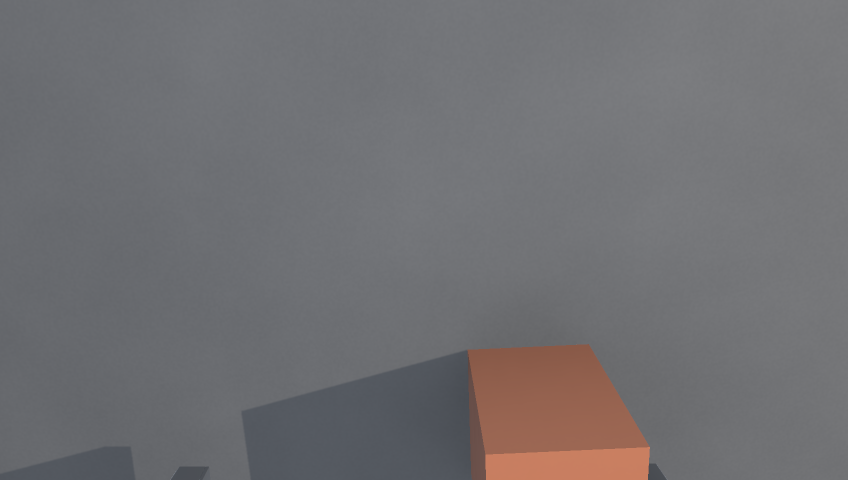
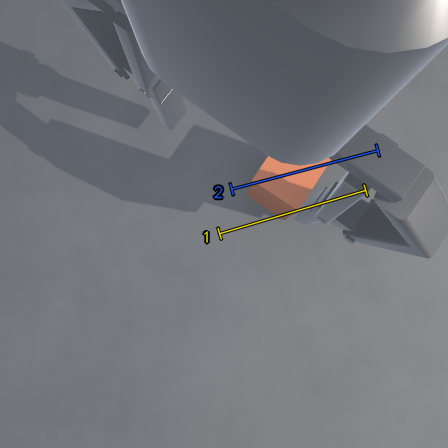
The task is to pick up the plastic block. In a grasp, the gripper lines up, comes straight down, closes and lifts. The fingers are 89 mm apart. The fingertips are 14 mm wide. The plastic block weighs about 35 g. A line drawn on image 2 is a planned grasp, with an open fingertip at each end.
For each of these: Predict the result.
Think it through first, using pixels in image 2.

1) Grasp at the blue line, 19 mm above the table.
Open fingertips: (231, 189) and (377, 150)
Way in: clear.
The fingers overlap it by 22 mm from their tips.
Width at the pads: 43 mm
Once gripped, the pads press on it head-on.
Weight: about 35 g
Center of mass: (285, 178), 2 mm horizontally from the middle of where it's gripped
The pads can hold that.
Answer: It's held firmly, and lifts cleanly.
